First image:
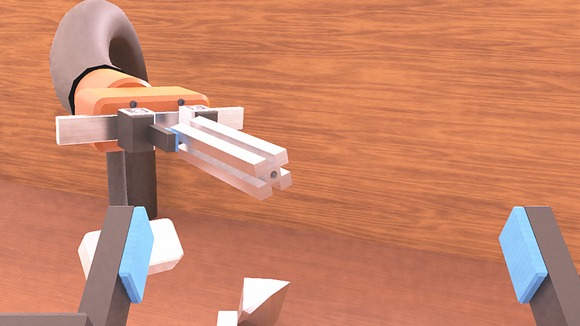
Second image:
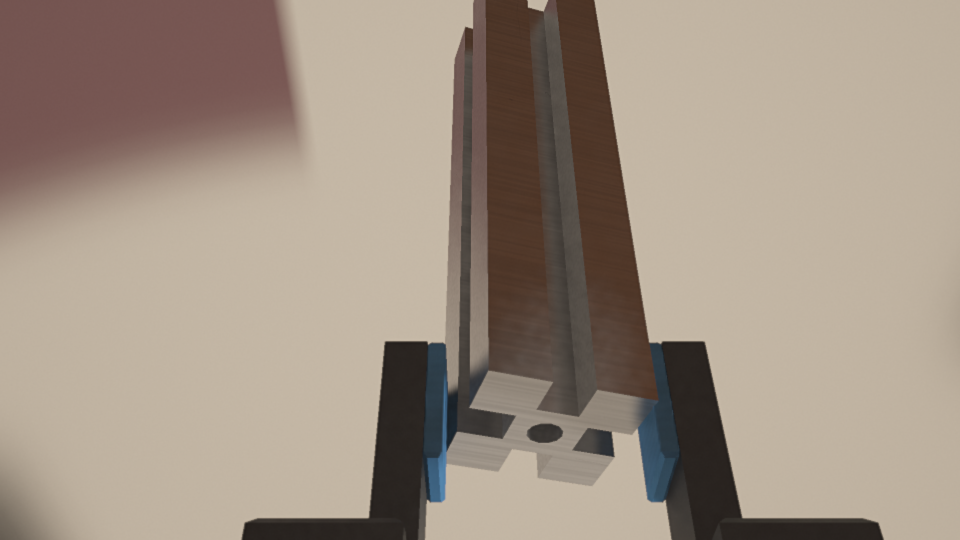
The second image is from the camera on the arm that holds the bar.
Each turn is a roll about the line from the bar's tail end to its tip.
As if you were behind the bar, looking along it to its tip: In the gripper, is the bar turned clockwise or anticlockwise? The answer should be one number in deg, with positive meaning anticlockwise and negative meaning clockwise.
-17

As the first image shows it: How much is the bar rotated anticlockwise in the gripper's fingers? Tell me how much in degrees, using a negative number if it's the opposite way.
+17
